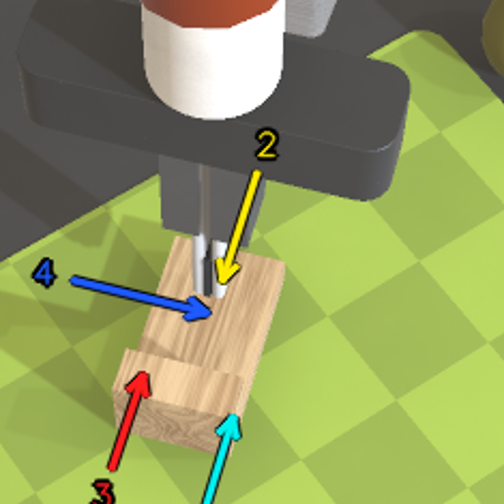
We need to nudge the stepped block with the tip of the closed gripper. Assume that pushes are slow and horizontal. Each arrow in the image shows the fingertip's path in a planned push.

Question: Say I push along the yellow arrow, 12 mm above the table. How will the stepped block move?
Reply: It slides along with almost no turn.
